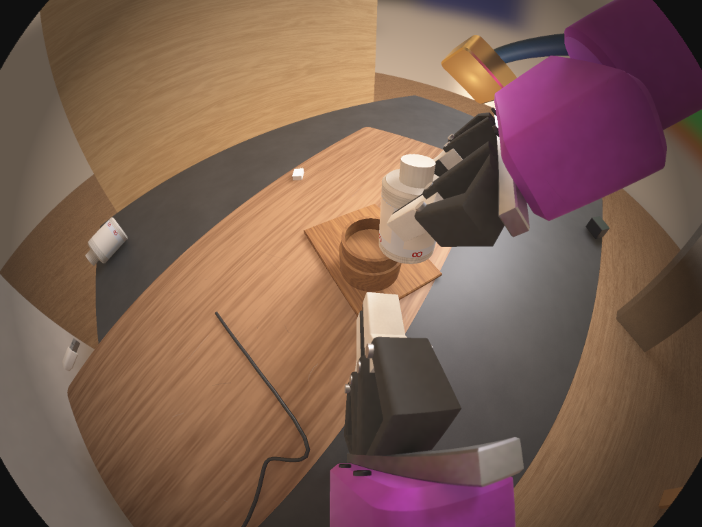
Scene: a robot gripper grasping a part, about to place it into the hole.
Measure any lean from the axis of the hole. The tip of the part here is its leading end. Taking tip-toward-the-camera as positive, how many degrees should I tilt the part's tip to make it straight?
-6 degrees
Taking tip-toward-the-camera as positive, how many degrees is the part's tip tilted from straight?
6 degrees
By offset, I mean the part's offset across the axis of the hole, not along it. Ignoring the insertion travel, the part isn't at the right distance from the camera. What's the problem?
It's too close to the camera.
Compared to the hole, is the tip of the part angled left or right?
Right.
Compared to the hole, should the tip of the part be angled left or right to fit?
Left.
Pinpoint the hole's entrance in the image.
(372, 237)
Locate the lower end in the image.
(406, 246)
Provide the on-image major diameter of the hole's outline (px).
56 px
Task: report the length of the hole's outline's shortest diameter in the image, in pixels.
40 px
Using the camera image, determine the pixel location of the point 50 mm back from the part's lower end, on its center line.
(416, 177)
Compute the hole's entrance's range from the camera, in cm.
17.3 cm
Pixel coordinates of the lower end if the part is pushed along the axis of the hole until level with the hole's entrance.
(405, 249)
